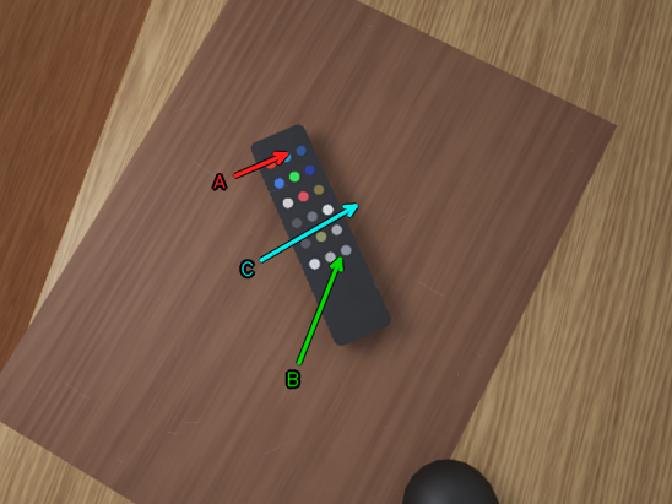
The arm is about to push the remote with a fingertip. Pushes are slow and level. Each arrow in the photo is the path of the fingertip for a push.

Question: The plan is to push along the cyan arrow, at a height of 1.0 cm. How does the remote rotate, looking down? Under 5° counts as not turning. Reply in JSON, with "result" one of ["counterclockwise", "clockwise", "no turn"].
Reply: {"result": "clockwise"}
